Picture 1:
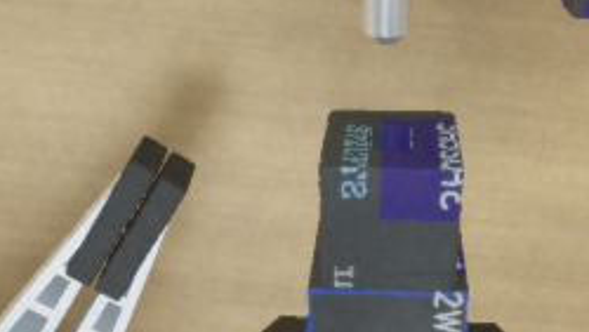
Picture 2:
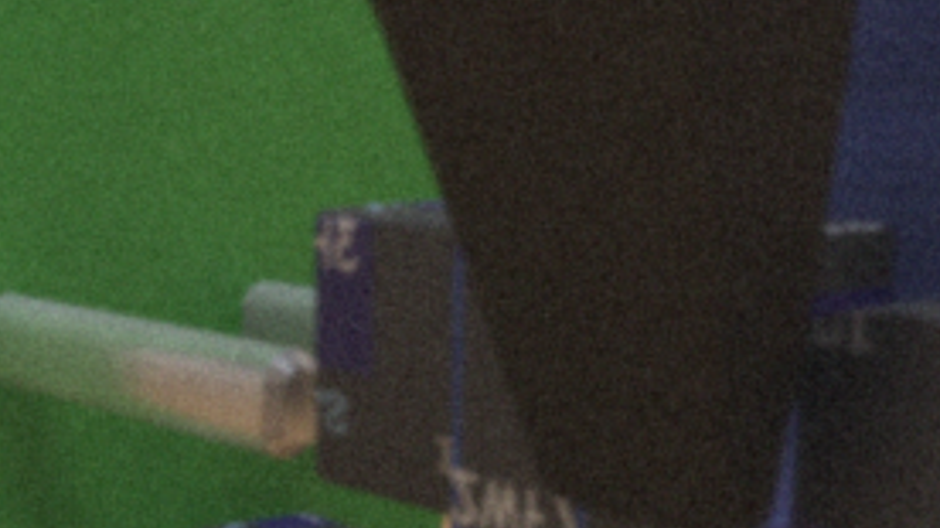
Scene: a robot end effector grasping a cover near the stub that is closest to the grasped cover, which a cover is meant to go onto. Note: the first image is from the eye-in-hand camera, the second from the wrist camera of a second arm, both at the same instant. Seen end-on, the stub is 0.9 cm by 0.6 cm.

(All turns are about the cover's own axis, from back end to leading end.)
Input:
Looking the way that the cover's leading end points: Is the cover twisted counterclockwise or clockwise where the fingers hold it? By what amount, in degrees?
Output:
0 degrees
